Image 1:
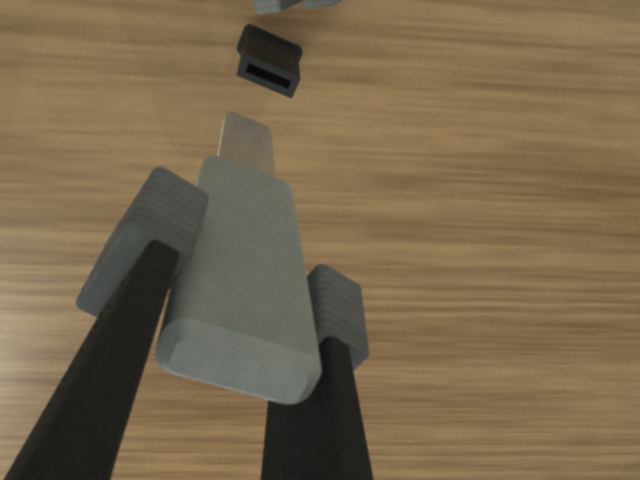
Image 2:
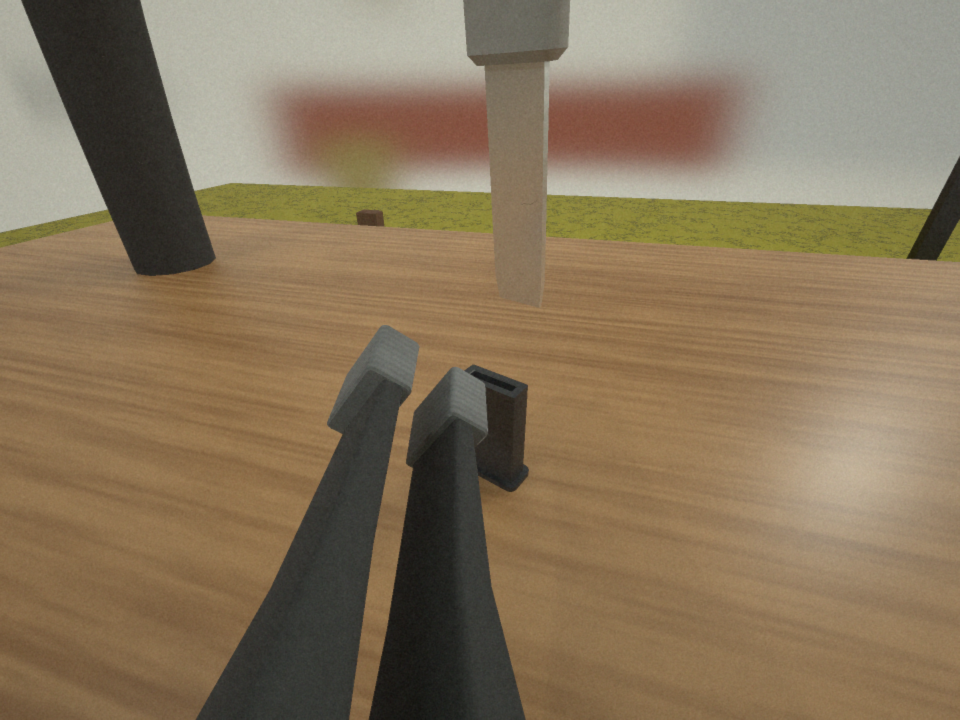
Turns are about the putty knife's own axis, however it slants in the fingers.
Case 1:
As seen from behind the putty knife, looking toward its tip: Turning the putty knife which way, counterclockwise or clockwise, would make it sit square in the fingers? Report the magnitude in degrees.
clockwise, 12 degrees
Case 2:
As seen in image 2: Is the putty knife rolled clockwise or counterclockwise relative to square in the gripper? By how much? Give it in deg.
counterclockwise, 12 degrees
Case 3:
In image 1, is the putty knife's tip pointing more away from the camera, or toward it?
away
